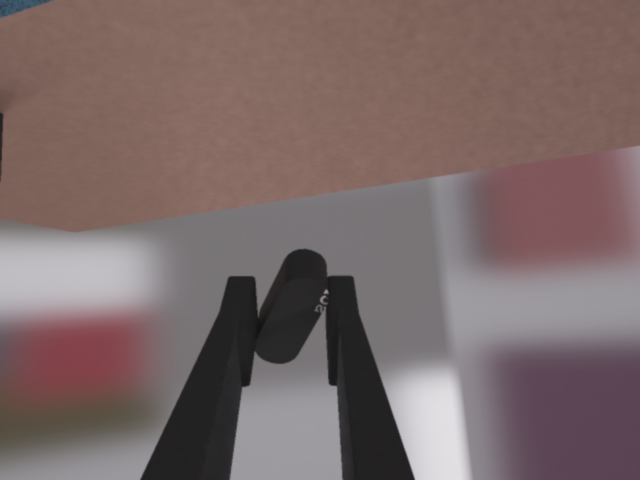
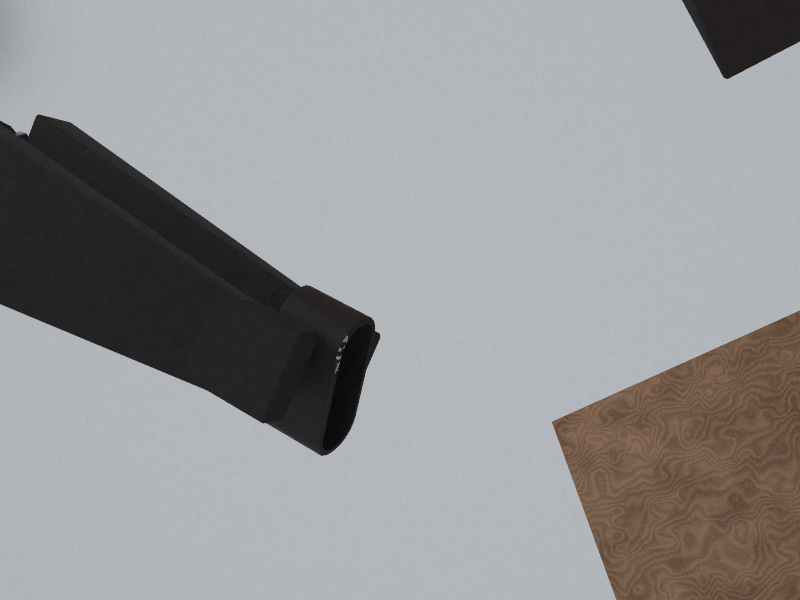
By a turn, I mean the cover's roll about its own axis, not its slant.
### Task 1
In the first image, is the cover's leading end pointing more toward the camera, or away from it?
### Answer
away

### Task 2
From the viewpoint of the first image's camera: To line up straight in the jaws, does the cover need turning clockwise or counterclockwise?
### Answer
counterclockwise
